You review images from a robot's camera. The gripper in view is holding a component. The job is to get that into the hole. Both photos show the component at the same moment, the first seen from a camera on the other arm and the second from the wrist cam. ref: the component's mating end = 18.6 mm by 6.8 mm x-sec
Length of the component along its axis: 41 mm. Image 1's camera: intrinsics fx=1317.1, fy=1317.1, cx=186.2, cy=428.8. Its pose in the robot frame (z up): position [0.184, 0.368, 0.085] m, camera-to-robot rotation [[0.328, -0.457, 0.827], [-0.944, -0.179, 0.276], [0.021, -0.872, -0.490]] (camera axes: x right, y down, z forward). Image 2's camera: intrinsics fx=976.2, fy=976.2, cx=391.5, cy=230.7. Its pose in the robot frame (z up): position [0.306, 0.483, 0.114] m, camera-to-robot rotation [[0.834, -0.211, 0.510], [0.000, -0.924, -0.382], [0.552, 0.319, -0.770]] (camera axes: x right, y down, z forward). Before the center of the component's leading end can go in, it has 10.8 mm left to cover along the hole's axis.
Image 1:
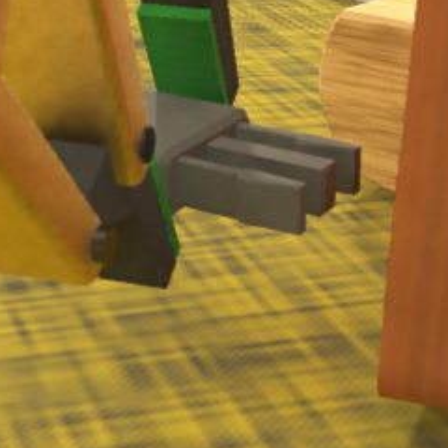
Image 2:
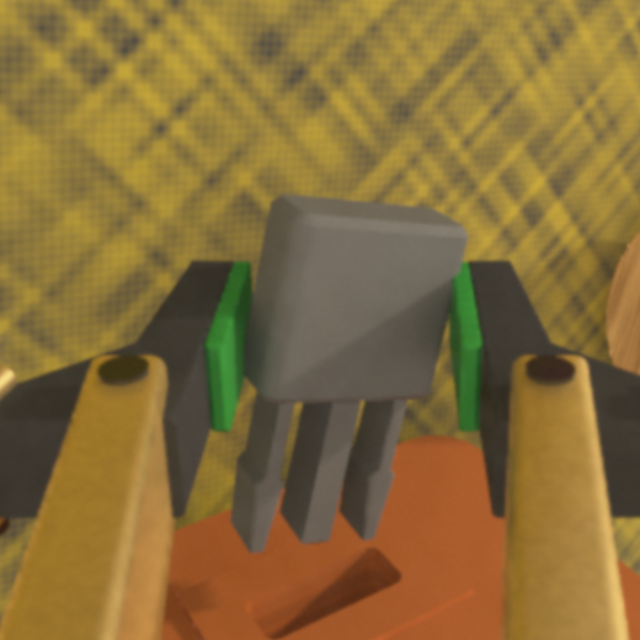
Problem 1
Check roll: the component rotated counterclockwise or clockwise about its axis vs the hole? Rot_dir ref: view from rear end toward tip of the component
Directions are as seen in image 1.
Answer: Clockwise
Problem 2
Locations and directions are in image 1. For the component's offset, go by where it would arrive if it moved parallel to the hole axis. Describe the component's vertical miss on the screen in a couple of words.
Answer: Too far down
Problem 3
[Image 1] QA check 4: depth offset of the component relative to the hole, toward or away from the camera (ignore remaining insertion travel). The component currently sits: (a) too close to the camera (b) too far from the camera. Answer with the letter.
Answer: a
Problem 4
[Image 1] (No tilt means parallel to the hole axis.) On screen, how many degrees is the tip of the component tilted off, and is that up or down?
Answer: 4.5°, down
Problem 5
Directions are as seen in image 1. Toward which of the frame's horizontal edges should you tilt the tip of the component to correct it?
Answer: Toward the top edge
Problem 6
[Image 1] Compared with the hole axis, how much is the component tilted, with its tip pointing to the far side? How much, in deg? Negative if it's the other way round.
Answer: -14.6
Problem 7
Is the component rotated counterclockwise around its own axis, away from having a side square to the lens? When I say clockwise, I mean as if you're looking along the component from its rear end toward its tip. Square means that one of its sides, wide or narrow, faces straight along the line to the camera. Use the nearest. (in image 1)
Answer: No
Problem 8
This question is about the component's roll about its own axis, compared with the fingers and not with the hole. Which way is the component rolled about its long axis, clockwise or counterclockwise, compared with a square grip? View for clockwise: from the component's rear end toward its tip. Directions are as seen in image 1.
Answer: Counterclockwise
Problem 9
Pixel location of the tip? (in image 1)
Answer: (330, 189)
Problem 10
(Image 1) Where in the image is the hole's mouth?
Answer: (415, 193)
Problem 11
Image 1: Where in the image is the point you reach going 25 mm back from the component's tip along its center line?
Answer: (177, 155)
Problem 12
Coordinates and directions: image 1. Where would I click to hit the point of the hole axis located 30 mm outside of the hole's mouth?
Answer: (201, 165)
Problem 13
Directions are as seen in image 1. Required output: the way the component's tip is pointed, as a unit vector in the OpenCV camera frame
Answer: [0.82, 0.29, -0.49]
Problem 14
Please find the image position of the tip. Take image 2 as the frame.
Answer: (303, 529)
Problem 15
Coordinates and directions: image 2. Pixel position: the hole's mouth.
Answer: (325, 590)
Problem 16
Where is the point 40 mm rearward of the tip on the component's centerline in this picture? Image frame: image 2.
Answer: (372, 218)
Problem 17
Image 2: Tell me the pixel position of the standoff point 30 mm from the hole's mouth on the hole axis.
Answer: (318, 388)
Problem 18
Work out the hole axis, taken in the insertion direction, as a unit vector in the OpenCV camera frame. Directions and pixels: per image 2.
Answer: [0.00, 0.92, 0.38]
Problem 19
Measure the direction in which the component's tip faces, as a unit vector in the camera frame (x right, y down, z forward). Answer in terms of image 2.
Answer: [-0.22, 0.95, 0.23]
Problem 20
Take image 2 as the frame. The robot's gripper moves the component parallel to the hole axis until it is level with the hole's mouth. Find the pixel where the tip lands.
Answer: (306, 599)
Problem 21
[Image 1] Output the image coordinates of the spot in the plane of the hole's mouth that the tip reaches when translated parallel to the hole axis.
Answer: (411, 200)
